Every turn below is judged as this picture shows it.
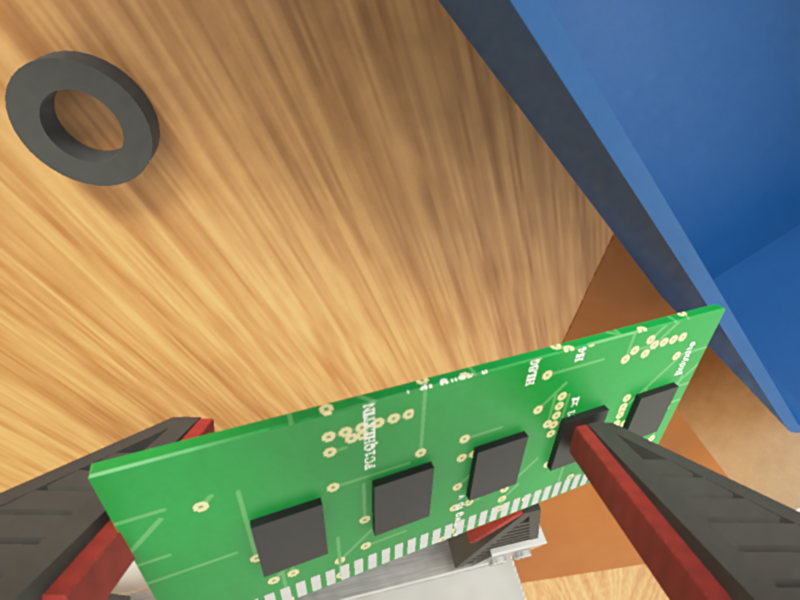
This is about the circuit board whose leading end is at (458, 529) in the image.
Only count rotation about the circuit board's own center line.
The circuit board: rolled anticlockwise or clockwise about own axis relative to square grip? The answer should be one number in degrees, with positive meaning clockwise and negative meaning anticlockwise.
-22
